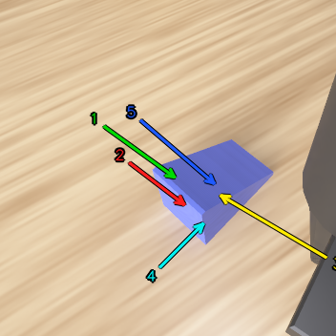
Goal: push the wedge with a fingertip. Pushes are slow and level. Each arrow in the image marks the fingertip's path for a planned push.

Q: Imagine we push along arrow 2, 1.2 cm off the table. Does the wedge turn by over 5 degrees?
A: Yes
